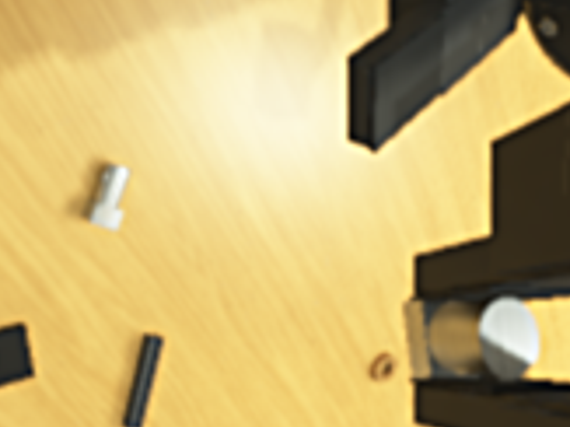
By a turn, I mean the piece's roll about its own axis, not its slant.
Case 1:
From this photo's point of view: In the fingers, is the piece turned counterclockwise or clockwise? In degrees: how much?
counterclockwise, 9 degrees

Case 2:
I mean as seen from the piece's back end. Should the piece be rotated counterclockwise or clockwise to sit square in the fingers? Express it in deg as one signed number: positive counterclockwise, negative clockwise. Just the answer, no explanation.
-9
